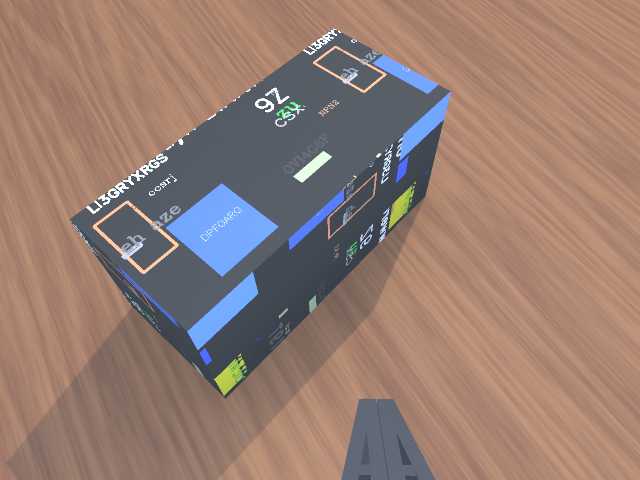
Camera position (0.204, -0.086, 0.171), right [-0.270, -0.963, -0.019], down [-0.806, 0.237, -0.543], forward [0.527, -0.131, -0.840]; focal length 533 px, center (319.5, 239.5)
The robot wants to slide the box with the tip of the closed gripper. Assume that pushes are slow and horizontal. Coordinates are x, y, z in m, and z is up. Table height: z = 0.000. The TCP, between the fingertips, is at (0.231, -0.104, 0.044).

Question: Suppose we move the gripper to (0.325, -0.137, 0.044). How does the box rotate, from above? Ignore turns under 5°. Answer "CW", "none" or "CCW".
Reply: CCW

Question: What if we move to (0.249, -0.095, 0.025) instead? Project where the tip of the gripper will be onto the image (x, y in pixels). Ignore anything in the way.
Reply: (317, 389)

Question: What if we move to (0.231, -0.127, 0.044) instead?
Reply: (467, 399)

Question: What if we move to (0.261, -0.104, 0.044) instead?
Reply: (338, 313)
